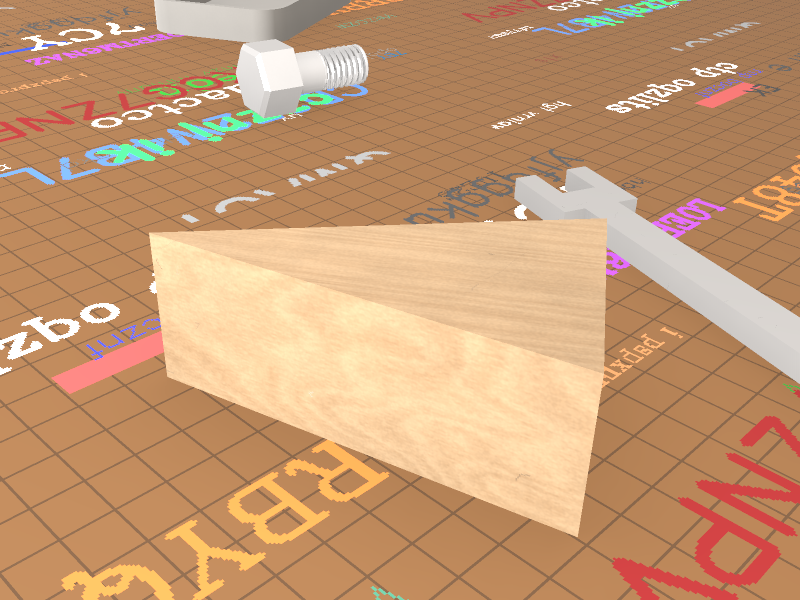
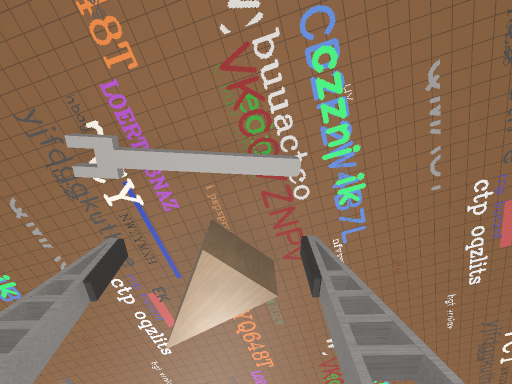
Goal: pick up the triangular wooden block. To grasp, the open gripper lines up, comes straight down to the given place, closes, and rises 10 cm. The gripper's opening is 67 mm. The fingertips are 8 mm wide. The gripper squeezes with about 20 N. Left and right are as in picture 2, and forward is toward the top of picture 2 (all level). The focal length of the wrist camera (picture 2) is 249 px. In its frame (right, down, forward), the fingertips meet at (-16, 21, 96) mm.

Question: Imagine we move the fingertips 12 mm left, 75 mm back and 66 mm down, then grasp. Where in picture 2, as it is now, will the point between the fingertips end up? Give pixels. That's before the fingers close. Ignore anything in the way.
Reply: (216, 274)

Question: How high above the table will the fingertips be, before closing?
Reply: 49 mm

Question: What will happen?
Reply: The fingers miss it, and close on air.
